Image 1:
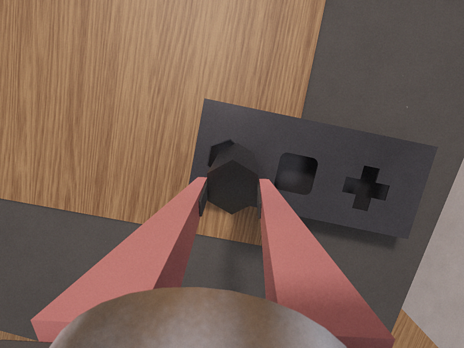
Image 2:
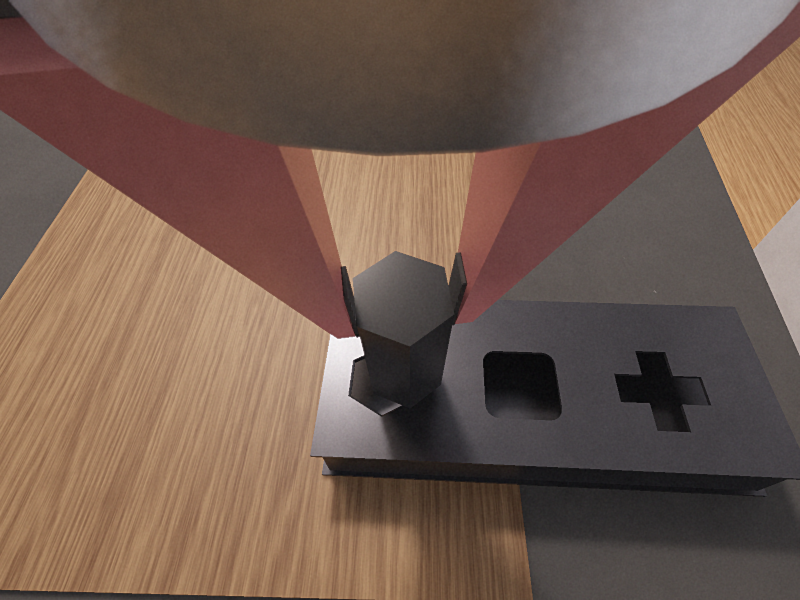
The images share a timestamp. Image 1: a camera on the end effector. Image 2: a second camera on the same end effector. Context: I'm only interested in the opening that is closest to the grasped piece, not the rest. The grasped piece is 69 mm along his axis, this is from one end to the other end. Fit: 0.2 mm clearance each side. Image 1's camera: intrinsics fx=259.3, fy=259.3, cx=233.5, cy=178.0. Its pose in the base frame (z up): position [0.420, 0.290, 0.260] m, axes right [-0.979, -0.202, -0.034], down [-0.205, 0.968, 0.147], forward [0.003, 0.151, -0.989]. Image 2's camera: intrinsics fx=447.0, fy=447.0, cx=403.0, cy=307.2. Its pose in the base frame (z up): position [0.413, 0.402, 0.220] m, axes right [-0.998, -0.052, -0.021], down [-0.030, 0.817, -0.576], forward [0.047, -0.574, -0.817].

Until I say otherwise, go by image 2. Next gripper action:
Swing the grasped piece's tail end 7 degrees to the far side, pivoting on its tip. Roll it 10 degrees clockwise, as seen from its tail end. Move the grasped piece 9 mm left and 2 mm to the far side. Then push it straight in.
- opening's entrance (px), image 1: [226, 159]
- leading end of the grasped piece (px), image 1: [236, 162]
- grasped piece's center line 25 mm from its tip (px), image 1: [235, 169]
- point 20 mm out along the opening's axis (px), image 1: [224, 161]
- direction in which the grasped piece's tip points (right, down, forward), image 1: [0.05, -0.27, 0.96]
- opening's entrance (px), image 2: [384, 378]
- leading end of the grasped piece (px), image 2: [404, 370]
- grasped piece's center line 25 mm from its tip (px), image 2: [404, 349]
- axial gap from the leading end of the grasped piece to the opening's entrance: 9 mm
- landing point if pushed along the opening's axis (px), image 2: [405, 379]
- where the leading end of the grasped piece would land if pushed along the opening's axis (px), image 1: [236, 161]
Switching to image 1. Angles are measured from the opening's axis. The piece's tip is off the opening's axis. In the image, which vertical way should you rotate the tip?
Down
